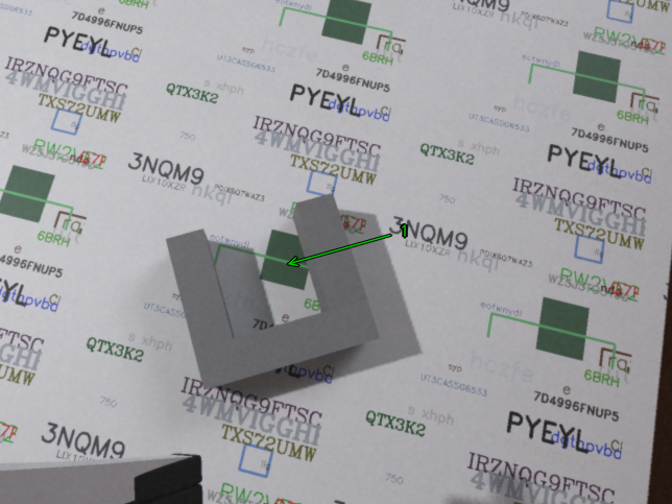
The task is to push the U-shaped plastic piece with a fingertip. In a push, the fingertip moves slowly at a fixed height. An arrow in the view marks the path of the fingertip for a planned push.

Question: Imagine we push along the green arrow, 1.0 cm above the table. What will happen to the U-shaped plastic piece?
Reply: It slides, and turns counterclockwise by about 20° (seen from above).
